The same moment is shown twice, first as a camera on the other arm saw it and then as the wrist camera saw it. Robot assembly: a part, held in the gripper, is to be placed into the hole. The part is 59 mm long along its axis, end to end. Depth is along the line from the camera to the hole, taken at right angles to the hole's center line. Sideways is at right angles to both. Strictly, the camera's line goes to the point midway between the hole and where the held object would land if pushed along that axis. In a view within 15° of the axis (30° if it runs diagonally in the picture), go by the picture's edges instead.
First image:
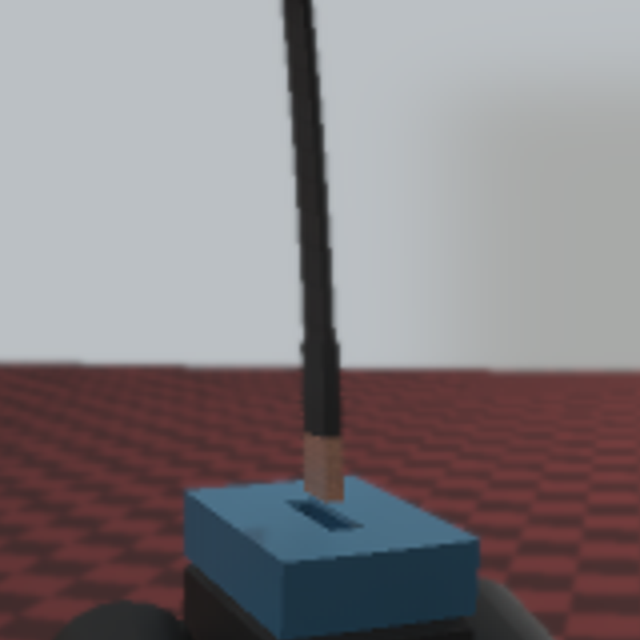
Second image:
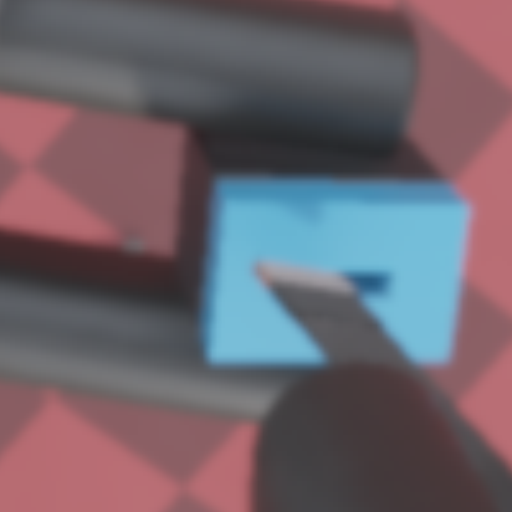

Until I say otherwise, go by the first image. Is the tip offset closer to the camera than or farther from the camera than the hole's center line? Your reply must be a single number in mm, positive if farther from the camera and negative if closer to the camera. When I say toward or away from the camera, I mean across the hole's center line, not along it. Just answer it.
-4.7
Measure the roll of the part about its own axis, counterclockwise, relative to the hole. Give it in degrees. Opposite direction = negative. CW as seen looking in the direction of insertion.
-12
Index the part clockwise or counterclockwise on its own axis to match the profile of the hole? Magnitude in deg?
counterclockwise, 12 deg
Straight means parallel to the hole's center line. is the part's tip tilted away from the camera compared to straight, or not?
no
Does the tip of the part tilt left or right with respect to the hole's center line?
right
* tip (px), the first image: (323, 496)
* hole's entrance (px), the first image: (322, 514)
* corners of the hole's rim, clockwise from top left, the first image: (287, 501), (312, 499), (359, 527), (333, 529)
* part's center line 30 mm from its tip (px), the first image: (299, 37)
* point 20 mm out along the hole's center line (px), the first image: (324, 220)
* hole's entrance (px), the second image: (340, 284)
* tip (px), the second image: (295, 272)
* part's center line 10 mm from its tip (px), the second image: (339, 323)
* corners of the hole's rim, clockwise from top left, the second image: (291, 272), (390, 273), (387, 295), (289, 294)
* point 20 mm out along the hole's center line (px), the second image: (402, 390)
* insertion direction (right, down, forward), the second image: [-0.05, -0.19, 0.98]
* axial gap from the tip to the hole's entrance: 2.4 mm
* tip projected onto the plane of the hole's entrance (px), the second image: (290, 261)
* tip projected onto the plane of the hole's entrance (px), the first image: (322, 531)
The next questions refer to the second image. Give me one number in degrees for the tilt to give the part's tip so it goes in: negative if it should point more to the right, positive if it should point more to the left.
-6°
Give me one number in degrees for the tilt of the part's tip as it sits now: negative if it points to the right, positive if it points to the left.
+6°
